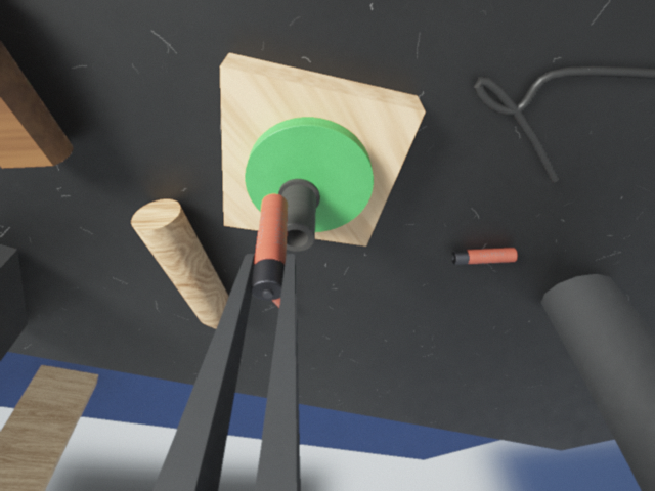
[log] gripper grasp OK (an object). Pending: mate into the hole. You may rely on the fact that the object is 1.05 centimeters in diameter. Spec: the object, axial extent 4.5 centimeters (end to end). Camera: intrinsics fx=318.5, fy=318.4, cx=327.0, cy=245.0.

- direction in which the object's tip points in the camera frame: [-0.06, -0.72, 0.69]
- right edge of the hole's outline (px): (307,240)
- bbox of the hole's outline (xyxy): [283, 229, 307, 246]
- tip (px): (275,203)
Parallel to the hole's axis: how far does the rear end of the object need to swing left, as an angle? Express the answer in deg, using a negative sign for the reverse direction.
3.1
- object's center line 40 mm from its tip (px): (268,281)
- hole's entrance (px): (295,238)
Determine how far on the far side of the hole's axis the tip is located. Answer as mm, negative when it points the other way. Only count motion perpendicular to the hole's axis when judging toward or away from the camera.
-20.2
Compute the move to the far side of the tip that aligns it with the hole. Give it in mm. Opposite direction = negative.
20.2
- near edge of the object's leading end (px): (275,193)
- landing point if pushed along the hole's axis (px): (275,201)
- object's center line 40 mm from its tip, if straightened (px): (261,282)
